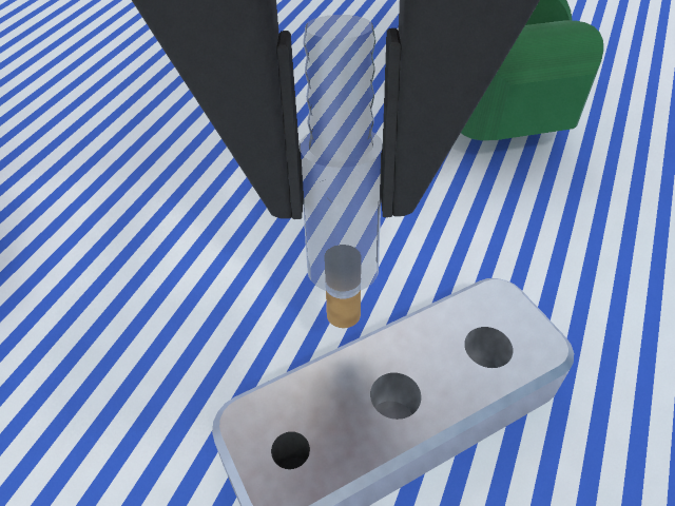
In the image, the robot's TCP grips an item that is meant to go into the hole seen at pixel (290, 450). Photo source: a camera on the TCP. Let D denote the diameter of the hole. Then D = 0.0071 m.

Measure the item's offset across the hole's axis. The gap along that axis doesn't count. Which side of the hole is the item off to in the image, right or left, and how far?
Right, 11.1 mm
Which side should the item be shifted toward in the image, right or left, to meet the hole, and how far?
Left, 11.1 mm
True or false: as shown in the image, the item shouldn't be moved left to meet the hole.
False
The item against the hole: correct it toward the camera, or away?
toward the camera
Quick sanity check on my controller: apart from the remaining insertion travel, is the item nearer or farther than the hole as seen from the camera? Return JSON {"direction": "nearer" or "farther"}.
{"direction": "farther"}
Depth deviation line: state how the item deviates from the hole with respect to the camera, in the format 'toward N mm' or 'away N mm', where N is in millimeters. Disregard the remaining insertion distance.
away 21.4 mm
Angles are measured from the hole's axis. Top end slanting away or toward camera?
away
